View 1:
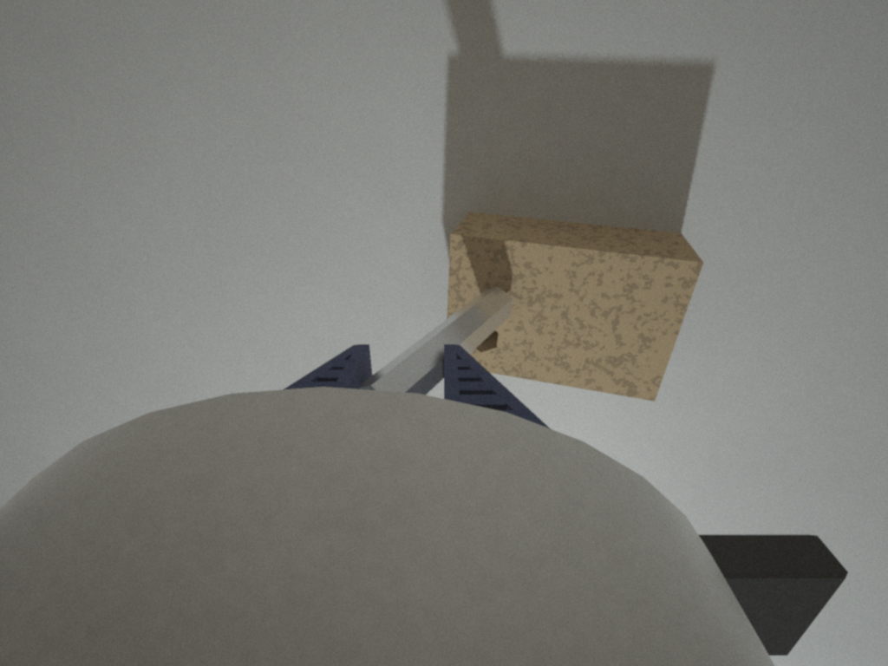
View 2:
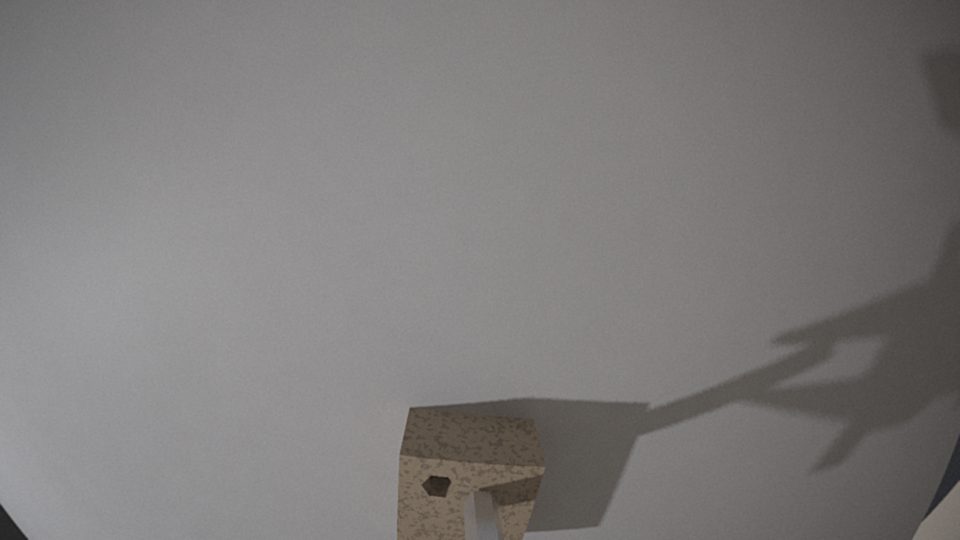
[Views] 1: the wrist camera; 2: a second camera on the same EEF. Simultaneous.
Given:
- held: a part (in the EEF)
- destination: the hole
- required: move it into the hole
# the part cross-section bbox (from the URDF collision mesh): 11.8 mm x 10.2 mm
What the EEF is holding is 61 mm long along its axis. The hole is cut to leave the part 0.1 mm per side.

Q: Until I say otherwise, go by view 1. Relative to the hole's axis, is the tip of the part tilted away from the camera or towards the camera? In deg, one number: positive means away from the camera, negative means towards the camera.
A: -4.6

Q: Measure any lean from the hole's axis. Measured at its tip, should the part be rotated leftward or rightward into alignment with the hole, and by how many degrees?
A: Leftward, 17.0°

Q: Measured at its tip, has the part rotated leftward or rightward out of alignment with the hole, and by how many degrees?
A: Rightward, 17.0°

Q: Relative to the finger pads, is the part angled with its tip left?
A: No

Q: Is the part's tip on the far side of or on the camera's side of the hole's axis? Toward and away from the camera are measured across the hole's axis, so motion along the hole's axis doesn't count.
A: Camera's side

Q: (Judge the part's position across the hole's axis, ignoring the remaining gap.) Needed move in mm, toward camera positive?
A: -15.7 mm

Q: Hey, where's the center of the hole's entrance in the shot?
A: [482, 337]

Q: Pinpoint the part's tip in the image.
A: [497, 303]

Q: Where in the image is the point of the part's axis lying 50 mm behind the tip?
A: [404, 381]

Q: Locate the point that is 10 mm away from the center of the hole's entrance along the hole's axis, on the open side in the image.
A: [477, 352]

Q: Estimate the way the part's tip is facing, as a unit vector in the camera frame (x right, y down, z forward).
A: [0.53, -0.42, 0.74]

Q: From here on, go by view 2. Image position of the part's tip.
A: [480, 503]

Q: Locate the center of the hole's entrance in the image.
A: [438, 486]

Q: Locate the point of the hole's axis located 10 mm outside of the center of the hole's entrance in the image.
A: [436, 507]

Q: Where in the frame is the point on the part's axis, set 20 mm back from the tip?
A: [484, 533]

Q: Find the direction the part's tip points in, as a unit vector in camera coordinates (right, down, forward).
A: [-0.04, 0.04, 1.00]

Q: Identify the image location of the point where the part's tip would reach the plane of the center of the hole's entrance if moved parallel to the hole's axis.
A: [480, 498]

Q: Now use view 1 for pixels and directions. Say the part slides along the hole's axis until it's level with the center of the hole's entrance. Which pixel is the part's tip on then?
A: [498, 299]
